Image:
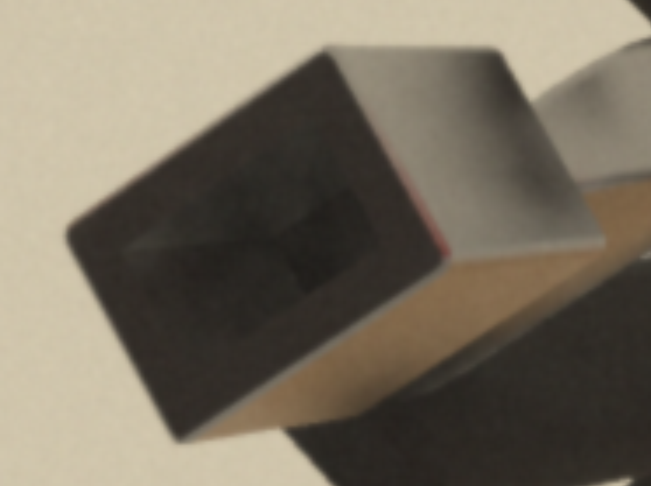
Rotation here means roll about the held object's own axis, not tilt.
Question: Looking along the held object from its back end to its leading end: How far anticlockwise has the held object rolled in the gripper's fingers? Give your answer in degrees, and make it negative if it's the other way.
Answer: 14
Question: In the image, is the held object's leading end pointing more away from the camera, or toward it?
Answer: toward
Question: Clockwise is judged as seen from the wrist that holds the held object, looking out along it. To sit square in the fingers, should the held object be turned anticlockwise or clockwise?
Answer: clockwise
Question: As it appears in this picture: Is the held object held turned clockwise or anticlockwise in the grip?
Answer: clockwise
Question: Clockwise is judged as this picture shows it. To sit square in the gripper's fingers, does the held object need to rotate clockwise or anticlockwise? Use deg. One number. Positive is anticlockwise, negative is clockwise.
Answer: 14
